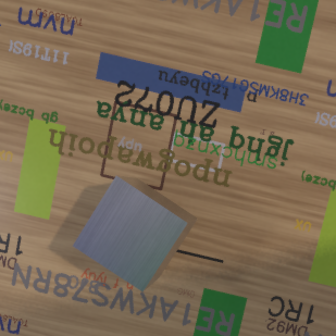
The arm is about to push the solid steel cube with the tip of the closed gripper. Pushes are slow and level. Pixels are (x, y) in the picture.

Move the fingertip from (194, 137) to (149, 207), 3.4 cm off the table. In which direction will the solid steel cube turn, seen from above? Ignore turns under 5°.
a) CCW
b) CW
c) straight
c
